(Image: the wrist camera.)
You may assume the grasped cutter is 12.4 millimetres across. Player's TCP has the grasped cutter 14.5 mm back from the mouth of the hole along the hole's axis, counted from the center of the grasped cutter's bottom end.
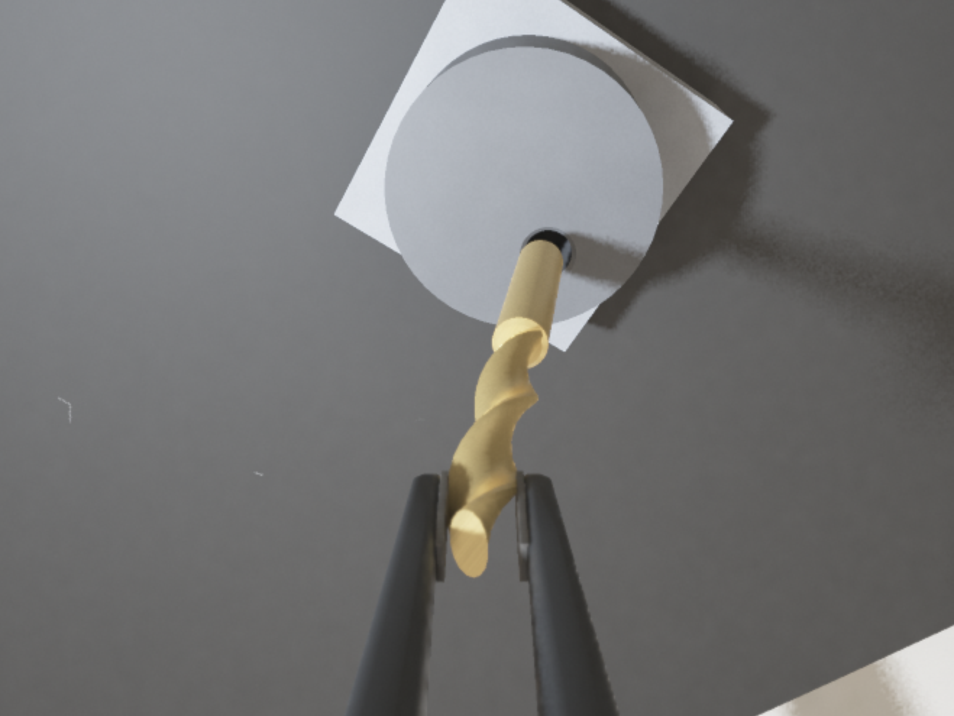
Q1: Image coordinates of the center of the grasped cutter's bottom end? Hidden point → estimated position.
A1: x=541, y=260
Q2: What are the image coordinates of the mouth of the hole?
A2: x=548, y=254
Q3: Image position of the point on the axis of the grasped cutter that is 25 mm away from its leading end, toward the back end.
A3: x=533, y=292
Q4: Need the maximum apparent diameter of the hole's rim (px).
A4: 48
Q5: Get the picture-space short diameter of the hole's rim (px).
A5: 46
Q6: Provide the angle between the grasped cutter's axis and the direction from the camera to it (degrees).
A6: 18.8
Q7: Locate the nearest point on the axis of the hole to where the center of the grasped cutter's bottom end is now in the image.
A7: x=547, y=270
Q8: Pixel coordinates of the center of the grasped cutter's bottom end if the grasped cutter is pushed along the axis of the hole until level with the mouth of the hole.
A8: x=541, y=244
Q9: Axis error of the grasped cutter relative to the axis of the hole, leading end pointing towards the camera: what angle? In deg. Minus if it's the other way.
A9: 0.0
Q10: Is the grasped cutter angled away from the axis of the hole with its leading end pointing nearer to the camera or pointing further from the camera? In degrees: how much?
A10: 0.0 degrees
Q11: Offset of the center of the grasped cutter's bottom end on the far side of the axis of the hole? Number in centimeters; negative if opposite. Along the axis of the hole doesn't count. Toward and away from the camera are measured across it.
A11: -0.30
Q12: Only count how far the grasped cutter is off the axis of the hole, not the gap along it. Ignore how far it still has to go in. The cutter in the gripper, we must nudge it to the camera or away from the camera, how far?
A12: Away from the camera, 3.0 mm.
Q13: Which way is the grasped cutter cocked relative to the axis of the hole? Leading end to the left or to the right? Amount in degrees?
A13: 4.1 degrees right
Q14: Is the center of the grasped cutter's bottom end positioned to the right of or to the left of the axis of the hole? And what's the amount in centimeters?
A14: 0.20 cm left
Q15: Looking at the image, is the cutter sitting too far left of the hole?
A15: Yes
